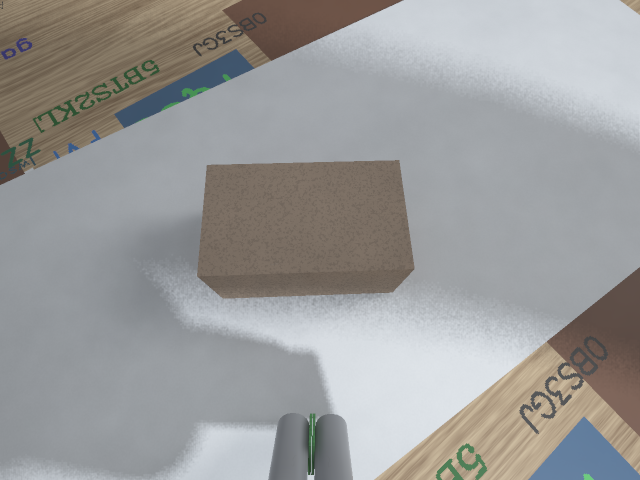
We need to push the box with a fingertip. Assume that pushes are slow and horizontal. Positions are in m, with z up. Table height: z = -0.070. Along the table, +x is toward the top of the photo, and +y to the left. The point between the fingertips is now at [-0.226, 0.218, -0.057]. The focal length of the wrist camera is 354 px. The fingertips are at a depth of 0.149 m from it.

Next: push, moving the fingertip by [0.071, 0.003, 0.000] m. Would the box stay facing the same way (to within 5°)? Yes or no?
Yes

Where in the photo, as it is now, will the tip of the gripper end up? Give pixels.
[306, 266]

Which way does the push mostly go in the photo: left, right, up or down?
up

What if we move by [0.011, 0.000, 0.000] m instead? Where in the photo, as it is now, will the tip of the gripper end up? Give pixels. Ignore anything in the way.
[312, 397]

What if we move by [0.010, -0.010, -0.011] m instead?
[334, 400]
